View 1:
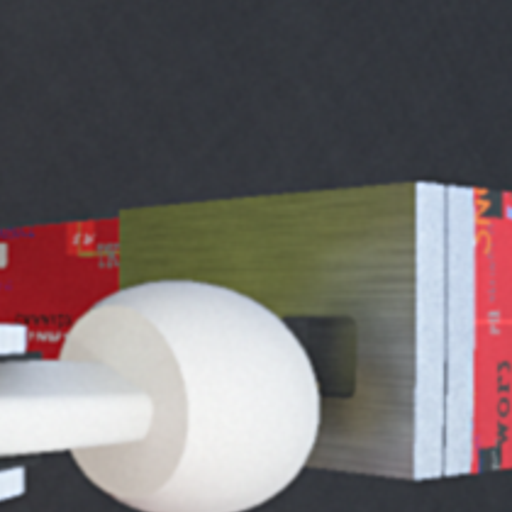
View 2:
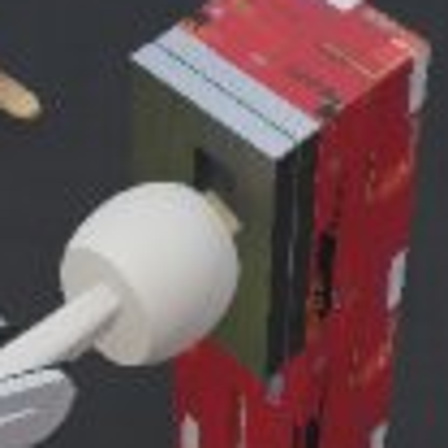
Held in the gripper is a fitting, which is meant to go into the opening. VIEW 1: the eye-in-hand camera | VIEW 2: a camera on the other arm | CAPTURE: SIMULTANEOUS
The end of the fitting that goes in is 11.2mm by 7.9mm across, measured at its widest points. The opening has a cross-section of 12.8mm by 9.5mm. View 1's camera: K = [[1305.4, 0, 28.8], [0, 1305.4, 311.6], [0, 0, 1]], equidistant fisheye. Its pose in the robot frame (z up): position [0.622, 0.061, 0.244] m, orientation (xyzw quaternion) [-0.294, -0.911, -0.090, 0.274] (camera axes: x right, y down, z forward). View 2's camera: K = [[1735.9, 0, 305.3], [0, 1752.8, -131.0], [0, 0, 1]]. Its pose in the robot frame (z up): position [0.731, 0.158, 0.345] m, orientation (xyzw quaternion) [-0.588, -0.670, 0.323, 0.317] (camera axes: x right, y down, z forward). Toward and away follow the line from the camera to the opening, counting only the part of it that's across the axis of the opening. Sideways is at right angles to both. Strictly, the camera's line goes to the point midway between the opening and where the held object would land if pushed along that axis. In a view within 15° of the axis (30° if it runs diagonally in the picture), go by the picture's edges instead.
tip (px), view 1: (280, 395)
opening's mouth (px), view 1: (316, 356)
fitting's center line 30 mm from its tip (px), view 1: (73, 402)
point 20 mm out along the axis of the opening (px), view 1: (188, 358)
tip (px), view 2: (217, 223)
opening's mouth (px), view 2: (213, 185)
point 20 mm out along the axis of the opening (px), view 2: (122, 253)
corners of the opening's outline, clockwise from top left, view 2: (193, 142), (235, 172), (233, 228), (192, 197)
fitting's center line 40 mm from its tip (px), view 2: (23, 367)
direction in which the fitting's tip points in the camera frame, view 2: [0.68, -0.40, 0.62]
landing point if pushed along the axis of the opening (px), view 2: (233, 210)
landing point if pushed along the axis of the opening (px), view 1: (302, 393)
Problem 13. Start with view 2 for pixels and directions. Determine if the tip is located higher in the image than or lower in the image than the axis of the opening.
lower
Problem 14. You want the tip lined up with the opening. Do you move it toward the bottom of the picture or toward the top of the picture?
up
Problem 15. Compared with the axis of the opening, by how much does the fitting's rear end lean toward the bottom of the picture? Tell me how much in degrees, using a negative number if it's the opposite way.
-0.7
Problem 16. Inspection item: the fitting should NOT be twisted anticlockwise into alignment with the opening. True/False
False
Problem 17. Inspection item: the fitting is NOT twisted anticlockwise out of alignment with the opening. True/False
True
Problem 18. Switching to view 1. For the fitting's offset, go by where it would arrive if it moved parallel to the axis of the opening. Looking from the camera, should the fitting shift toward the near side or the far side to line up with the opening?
Near side
